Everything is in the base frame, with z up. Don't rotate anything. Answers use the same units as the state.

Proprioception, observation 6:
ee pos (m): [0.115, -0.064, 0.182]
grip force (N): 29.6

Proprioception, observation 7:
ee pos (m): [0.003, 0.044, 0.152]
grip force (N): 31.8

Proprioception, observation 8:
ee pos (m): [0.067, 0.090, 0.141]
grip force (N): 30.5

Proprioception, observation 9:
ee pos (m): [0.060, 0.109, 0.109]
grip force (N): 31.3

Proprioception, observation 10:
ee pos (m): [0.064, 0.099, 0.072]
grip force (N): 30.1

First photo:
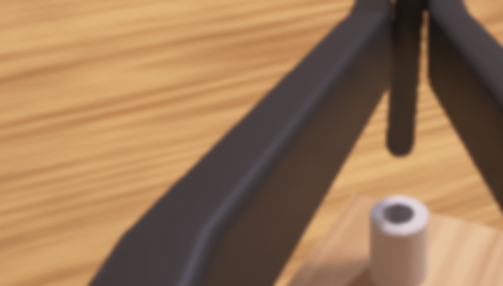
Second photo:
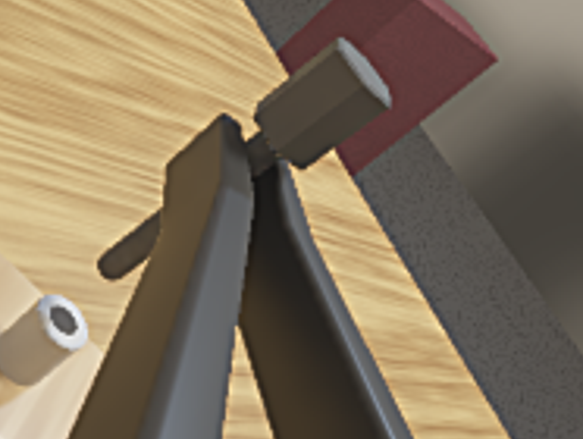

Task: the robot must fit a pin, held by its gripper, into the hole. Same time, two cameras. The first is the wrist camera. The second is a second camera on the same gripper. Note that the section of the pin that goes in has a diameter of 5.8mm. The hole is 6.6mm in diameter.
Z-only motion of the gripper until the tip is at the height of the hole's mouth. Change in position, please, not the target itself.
[0.000, 0.000, -0.011]
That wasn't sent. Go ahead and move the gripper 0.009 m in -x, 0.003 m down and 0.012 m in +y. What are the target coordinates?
[0.055, 0.111, 0.069]
